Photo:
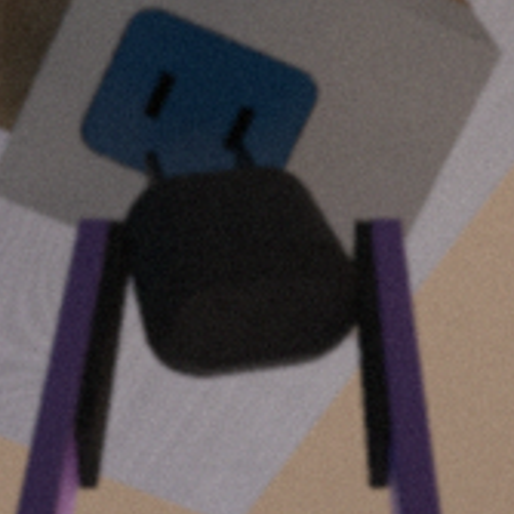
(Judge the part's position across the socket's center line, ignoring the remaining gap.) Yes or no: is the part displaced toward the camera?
No

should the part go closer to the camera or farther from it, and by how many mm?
closer to the camera, 6.0 mm

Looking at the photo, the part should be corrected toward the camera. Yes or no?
Yes

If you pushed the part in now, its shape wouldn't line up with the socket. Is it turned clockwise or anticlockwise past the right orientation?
It's turned anticlockwise past it.

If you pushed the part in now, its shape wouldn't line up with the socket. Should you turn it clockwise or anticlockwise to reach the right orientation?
Turn it clockwise.

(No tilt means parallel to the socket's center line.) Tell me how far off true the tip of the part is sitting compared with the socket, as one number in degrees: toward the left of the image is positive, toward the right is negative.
11°

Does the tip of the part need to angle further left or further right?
Further right
